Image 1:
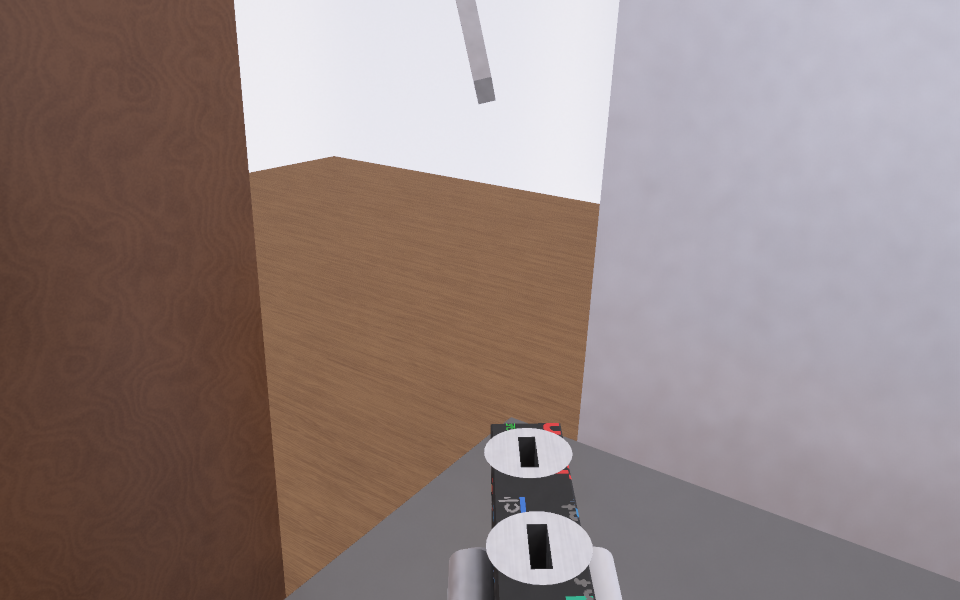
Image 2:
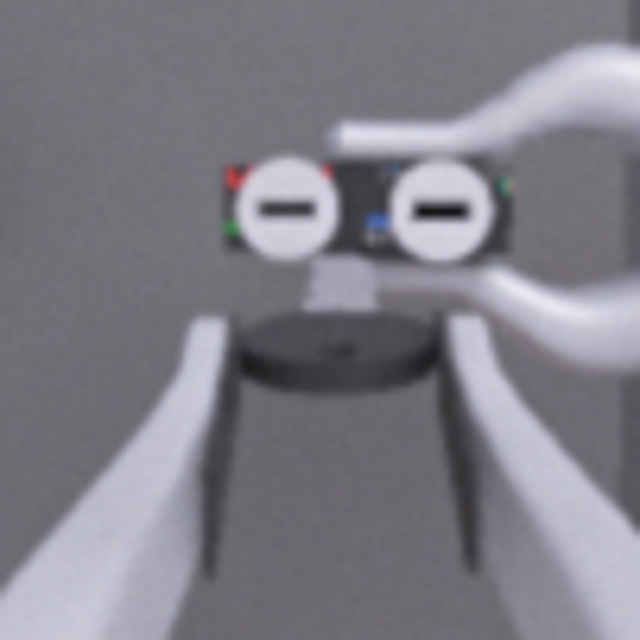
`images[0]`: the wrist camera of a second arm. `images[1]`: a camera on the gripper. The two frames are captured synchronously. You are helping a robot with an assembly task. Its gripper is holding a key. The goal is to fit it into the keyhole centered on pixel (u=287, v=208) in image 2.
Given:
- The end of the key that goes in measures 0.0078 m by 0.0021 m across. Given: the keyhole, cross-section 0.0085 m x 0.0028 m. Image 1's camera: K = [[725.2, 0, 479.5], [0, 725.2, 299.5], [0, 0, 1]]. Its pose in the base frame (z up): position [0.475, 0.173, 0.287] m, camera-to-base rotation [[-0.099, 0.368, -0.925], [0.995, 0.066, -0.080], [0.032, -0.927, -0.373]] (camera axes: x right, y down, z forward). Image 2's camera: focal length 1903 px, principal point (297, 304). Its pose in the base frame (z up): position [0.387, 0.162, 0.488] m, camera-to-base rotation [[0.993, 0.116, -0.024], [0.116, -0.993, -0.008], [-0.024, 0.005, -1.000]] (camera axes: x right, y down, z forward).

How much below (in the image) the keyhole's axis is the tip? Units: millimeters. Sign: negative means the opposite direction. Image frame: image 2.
+6.1
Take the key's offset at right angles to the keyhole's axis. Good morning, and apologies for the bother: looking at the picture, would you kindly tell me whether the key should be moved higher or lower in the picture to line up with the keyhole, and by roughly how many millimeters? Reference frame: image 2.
Higher, by 6.1 mm
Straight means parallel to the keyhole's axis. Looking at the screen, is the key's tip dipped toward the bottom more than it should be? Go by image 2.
No
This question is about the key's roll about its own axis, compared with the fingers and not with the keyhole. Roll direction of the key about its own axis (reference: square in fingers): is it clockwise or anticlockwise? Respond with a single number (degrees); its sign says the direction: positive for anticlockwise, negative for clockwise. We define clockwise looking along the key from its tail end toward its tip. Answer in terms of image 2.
0
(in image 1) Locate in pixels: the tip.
(486, 101)
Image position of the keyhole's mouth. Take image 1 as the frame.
(528, 451)
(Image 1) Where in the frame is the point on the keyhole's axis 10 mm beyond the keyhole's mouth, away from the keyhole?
(528, 395)
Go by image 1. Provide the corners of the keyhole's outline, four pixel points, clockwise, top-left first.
(517, 437), (535, 436), (539, 467), (520, 467)
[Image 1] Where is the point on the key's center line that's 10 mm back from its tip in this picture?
(467, 13)
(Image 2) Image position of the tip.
(335, 264)
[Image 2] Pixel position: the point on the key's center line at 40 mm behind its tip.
(337, 367)
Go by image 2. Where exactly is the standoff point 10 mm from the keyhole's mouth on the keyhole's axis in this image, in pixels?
(285, 208)
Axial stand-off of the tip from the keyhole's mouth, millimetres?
54.2 mm
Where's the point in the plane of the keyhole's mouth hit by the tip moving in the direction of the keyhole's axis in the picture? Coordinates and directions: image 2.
(337, 252)
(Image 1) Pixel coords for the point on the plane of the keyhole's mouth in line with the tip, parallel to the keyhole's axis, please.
(490, 479)
